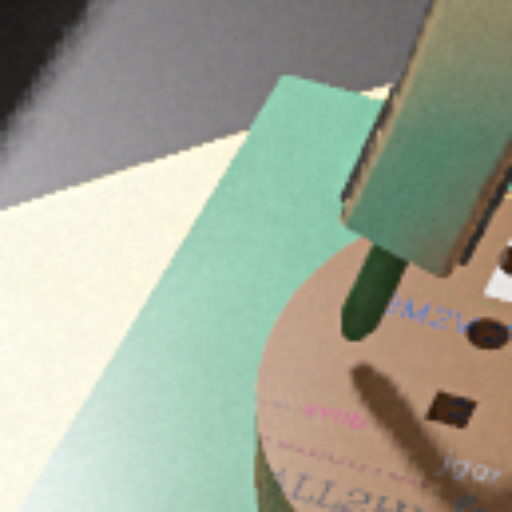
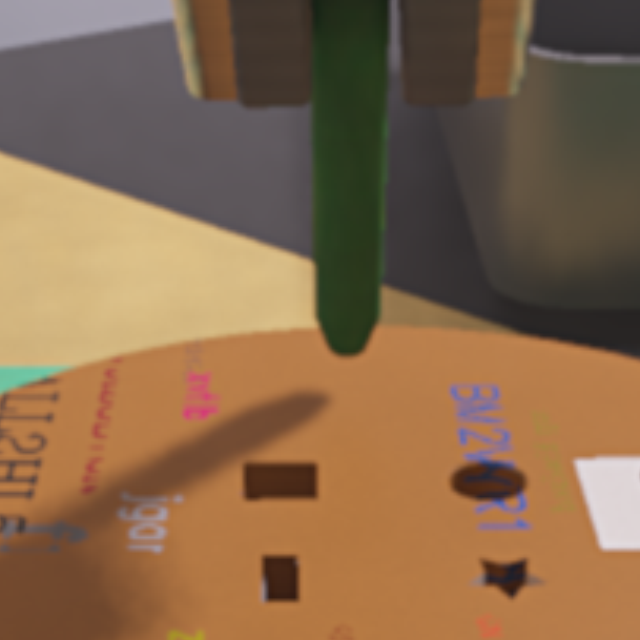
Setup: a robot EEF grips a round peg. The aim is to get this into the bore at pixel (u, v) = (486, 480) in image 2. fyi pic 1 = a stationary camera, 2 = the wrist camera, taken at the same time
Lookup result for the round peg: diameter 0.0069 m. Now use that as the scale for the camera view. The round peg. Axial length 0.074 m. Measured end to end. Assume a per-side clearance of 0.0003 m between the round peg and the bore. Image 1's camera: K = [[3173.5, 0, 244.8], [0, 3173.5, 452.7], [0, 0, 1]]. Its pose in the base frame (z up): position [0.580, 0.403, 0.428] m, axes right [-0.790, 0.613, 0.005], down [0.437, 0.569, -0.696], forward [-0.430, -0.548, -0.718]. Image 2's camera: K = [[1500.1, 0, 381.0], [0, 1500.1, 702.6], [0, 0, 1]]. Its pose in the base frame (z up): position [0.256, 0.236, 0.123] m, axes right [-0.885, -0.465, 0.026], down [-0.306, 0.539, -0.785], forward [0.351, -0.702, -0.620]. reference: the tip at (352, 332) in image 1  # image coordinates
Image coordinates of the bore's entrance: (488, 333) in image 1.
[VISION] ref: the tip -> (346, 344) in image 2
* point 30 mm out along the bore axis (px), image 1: (499, 202)
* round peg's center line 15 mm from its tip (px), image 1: (379, 277)
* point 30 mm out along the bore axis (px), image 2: (511, 167)
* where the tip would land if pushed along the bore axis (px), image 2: (346, 384)
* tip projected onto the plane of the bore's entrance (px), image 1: (351, 351)

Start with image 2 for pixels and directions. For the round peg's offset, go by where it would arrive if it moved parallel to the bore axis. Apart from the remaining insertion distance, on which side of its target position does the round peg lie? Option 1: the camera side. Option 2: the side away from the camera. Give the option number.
2

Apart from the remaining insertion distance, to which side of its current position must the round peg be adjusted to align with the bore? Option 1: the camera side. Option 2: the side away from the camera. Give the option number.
1

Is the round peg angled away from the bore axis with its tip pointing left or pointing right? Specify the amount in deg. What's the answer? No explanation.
left, 1°

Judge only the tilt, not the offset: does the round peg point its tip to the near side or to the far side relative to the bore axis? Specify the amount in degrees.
far side, 17°

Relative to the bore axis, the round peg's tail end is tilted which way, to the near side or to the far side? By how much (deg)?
near side, 17°

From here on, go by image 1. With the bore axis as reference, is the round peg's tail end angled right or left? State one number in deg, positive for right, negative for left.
16

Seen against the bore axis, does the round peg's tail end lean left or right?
right
